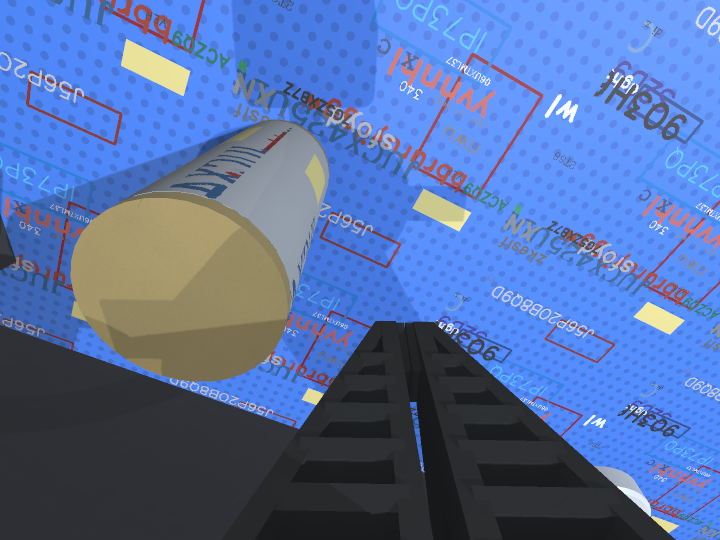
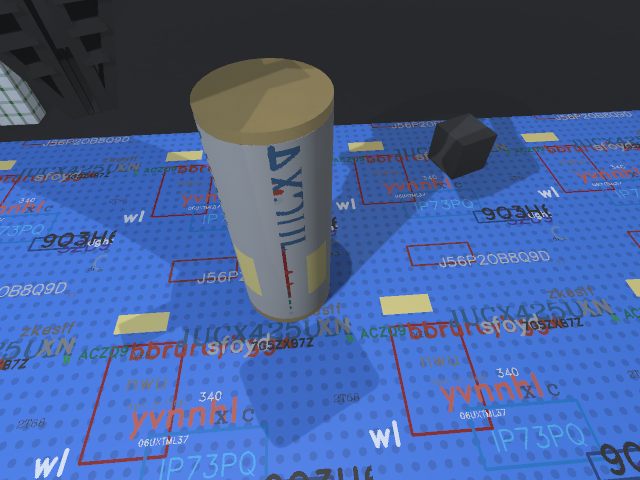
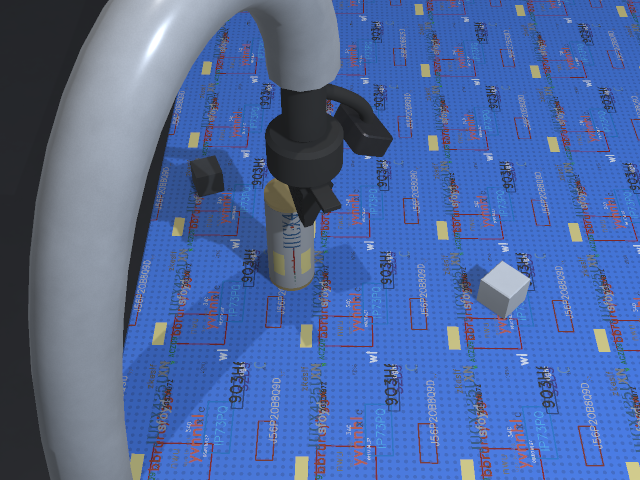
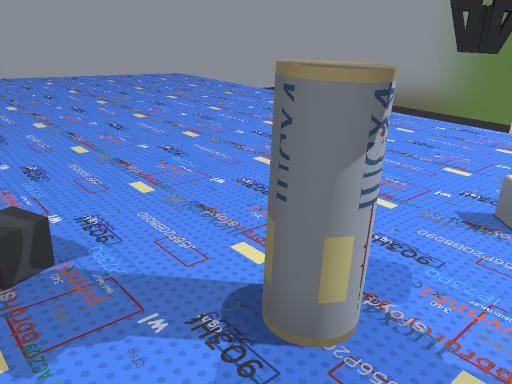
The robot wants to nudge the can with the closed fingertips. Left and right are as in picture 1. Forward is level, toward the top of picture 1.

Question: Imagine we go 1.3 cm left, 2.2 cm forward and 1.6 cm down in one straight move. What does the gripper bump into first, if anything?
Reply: Nothing
